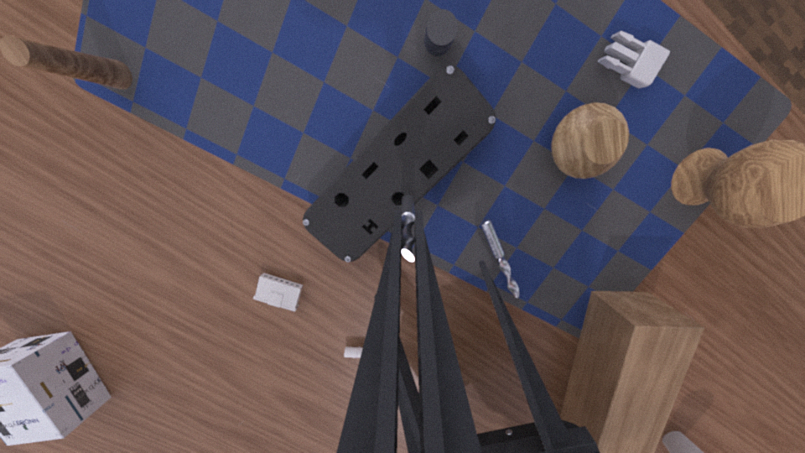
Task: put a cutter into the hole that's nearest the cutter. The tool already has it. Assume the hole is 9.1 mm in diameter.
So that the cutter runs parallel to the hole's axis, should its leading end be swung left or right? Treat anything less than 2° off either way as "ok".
ok
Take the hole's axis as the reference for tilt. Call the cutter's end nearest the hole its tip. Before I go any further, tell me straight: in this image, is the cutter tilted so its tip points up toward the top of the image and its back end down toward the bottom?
Yes
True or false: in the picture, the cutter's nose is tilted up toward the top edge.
True
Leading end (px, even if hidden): (407, 199)
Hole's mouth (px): (398, 199)
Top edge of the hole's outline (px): (398, 192)
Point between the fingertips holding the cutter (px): (408, 218)
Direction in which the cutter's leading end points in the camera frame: [0.00, -0.45, 0.89]
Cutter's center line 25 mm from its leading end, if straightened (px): (408, 208)
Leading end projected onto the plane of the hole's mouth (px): (407, 199)
